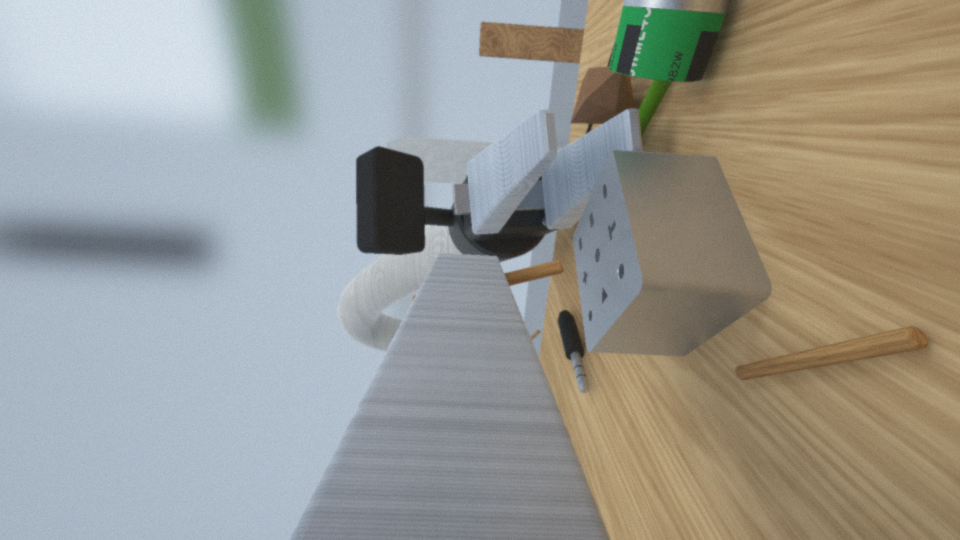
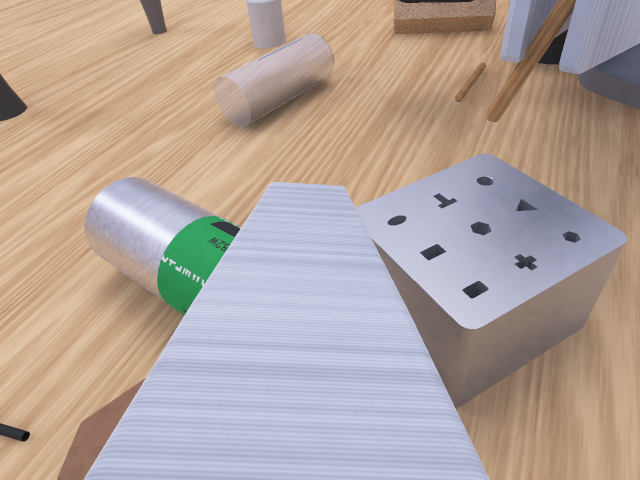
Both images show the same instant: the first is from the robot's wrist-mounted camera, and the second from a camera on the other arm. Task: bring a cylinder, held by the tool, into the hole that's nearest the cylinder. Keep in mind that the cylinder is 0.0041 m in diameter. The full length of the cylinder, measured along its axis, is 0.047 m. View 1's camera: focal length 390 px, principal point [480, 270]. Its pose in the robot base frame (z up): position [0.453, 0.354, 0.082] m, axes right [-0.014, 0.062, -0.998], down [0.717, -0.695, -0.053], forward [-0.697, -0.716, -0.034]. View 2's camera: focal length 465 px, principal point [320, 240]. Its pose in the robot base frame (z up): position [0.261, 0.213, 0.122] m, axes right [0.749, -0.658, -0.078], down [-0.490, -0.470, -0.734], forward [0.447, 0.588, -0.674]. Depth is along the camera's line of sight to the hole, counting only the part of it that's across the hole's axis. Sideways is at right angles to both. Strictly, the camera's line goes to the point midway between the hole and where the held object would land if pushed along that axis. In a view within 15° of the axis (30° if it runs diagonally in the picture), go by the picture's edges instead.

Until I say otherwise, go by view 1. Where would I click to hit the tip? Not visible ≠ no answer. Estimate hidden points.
[562, 266]

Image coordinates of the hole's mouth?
[620, 271]

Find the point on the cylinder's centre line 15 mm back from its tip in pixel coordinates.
[512, 278]

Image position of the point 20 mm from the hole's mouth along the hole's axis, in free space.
[555, 267]

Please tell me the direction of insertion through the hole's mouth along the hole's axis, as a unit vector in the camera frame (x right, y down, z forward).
[1.00, 0.05, 0.03]

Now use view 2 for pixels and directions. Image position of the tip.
[491, 118]

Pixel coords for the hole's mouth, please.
[485, 180]

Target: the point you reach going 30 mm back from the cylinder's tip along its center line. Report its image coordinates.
[556, 19]

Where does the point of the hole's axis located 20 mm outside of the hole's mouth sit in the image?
[496, 121]

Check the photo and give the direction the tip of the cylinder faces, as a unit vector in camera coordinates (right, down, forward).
[-0.21, 0.56, 0.81]

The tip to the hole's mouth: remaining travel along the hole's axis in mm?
19 mm

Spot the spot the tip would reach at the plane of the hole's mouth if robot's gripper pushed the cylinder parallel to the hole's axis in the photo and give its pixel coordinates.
[480, 173]

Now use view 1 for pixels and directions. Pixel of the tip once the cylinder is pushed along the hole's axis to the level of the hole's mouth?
[625, 269]

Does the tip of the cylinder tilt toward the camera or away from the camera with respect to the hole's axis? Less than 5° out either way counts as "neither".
toward

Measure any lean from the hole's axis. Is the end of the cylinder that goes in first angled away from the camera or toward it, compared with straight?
toward

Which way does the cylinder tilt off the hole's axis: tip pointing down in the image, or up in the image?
up

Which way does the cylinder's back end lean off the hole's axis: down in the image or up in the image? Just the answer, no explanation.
down

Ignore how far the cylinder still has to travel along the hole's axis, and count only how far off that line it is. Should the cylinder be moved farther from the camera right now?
Yes

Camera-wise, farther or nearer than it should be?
Nearer

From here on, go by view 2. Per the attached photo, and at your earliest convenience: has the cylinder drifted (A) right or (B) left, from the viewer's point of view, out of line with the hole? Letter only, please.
B
